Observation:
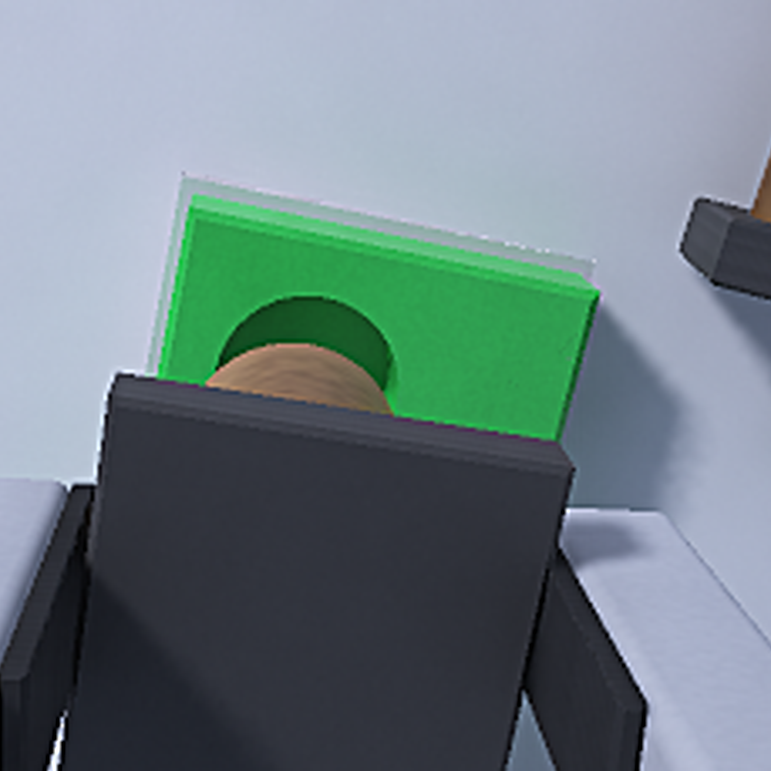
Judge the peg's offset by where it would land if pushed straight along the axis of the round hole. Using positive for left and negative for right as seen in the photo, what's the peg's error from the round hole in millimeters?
+2 mm
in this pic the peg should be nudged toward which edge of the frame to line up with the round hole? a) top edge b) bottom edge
b
